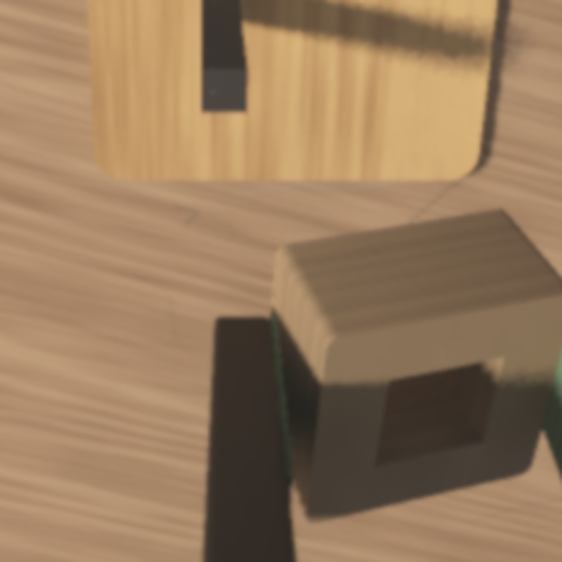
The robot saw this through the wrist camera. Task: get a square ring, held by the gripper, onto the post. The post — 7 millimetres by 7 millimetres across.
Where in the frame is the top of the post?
[224, 90]
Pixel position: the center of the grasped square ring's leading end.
[380, 318]
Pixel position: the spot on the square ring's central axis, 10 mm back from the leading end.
[415, 375]
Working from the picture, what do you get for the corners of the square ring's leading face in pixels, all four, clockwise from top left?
[275, 244], [507, 205], [468, 381], [261, 424]
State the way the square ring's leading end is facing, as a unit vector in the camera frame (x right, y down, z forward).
[-0.28, -0.54, 0.80]
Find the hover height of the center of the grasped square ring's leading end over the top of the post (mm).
39 mm
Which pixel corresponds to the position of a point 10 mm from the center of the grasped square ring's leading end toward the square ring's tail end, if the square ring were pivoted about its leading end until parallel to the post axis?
[393, 366]
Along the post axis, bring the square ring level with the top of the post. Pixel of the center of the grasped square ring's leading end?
[342, 181]
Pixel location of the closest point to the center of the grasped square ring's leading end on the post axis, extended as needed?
[231, 210]
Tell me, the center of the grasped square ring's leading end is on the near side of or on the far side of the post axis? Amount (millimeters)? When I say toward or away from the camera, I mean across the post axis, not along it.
Far side, 18 mm
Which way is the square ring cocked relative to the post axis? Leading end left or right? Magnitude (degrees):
Left, 14°
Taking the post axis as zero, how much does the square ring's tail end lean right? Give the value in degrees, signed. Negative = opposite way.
+14
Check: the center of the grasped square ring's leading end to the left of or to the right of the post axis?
Right
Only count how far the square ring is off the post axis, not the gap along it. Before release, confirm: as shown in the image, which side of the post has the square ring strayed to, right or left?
Right
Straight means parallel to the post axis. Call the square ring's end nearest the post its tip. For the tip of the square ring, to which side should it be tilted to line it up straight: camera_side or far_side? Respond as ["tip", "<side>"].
["tip", "far_side"]
